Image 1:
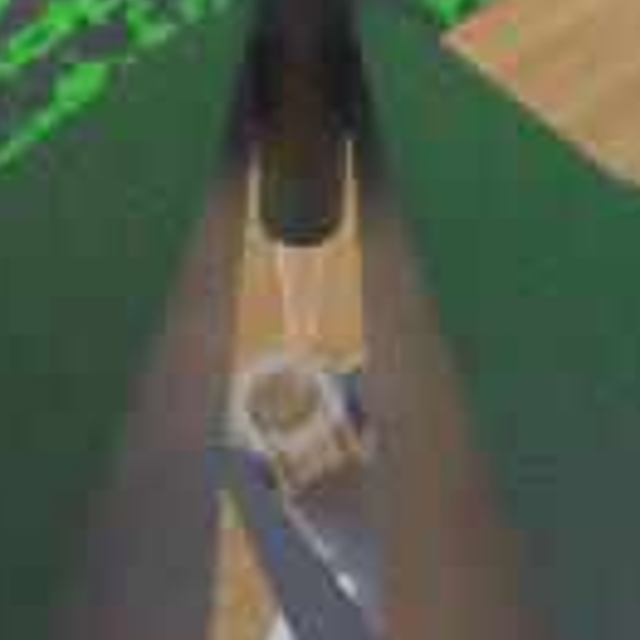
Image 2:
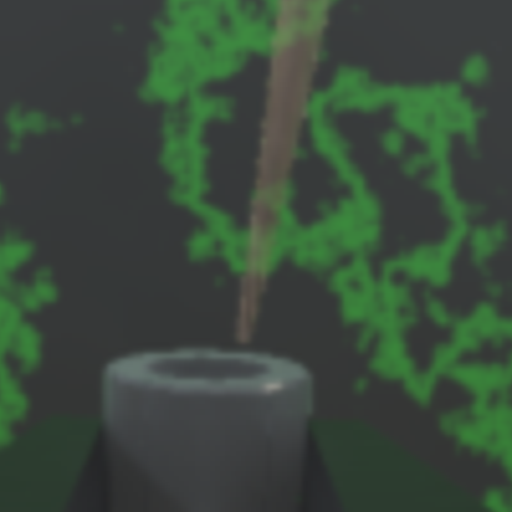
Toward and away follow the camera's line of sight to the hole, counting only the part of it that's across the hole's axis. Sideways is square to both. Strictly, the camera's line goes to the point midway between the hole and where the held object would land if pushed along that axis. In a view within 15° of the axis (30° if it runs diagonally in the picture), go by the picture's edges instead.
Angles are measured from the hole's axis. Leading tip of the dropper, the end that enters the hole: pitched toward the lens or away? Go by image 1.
Away
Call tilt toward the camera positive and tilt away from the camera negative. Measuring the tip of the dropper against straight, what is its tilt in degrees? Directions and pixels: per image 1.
-11°
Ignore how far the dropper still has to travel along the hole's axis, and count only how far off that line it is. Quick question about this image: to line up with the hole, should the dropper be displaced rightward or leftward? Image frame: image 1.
It should be displaced leftward.
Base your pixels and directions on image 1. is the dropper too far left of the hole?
no
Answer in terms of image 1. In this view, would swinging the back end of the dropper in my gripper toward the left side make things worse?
No
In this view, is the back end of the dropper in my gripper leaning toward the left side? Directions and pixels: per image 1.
No
